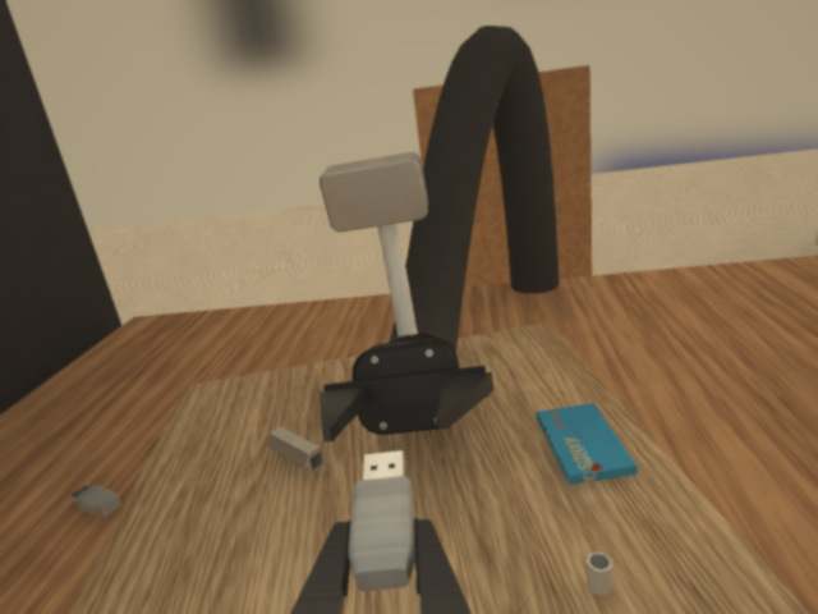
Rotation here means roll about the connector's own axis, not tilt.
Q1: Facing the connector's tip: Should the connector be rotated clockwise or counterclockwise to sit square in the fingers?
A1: counterclockwise
